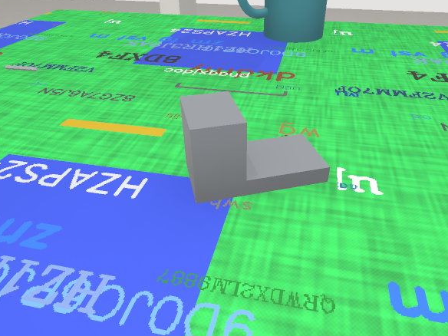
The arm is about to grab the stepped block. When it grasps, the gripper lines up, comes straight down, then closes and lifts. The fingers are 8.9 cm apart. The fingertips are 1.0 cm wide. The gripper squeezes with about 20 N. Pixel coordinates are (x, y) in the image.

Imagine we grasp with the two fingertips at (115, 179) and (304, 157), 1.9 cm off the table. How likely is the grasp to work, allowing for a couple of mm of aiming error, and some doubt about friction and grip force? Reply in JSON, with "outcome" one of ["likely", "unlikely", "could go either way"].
{"outcome": "likely"}
